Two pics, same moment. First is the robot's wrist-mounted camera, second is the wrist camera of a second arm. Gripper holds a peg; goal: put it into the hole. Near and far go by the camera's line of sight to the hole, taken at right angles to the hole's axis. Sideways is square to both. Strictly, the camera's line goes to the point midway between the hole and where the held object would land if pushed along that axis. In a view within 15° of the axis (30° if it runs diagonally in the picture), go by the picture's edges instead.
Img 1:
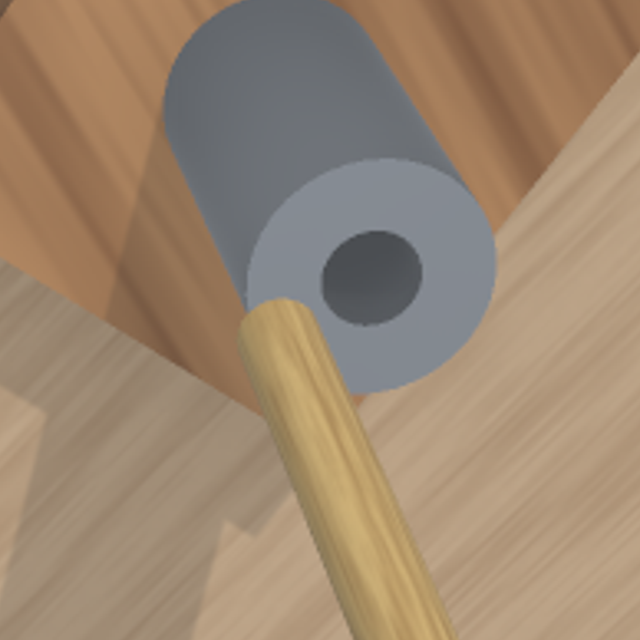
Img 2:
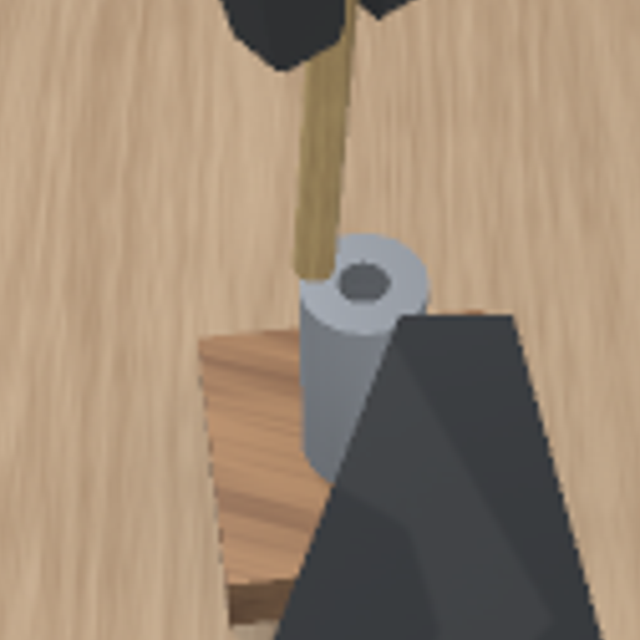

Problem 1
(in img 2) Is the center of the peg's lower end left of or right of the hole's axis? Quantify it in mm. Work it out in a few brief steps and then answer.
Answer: Leading end at (313, 265), hole at (363, 282)
Gap along the axis ≈ 7.7 mm
Pushed straight in, it lands at (314, 314)
Its miss has a component of 49.2 px left
Scale that way ≈ 9.87 px/mm
Offset = 49.2 / 9.87 = 5.0 mm
Answer: Left, 5.0 mm
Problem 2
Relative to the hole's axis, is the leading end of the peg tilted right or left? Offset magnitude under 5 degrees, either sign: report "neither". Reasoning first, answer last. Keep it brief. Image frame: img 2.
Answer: Leading end at (313, 265)
20 mm back along its center line: (323, 132)
If it were straight, that would be at (312, 125)
The difference has a component of 11.6 px right
At about 11.02 px/mm, that's 11.6 / 11.02 = 1.1 mm
Its tail end leans asin(1.1 / 20) = 3° that way, so its leading end points left
Answer: neither
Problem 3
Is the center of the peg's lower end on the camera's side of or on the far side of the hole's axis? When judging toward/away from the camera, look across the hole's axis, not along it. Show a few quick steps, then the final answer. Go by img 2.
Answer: Img 2: leading end at (313, 265), hole at (363, 282)
Img 1: leading end at (277, 336), hole at (371, 278)
Let g be the gap along the axis, d the offset away from img 2's camera, and s the offset to the right in img 2
s ≈ -5.0 mm
In img 2 it looks 1.6 mm out along the axis: 0.63 g + 0.78 d + 0.01 s = 1.6
In img 1 it looks -5.4 mm across the axis (right is positive): 0.95 d + 0.31 s = -5.4
Solving: g = 7.6 mm, d = -4.1 mm
Answer: Camera's side
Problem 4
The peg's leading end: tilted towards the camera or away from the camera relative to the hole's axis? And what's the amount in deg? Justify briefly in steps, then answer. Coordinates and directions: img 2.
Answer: Leading end at (313, 265)
20 mm back along its center line: (323, 132)
If it were straight, that would be at (312, 125)
The difference has a component of 6.9 px towards the camera
At about 8.1 px/mm, that's 6.9 / 8.1 = 0.9 mm
Its tail end leans asin(0.9 / 20) = 3° that way, so its leading end points away from the camera
Answer: Away, 3 degrees
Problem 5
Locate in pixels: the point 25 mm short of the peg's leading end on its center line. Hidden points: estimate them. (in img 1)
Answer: (384, 590)
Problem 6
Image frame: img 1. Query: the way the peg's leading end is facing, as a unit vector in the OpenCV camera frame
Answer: [-0.06, -0.57, 0.82]
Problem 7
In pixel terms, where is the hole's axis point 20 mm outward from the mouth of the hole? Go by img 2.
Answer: (365, 149)
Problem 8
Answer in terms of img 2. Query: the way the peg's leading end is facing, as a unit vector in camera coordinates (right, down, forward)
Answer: [-0.08, 0.56, 0.82]
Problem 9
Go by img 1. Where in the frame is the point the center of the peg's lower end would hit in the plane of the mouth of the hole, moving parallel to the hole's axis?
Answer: (250, 278)
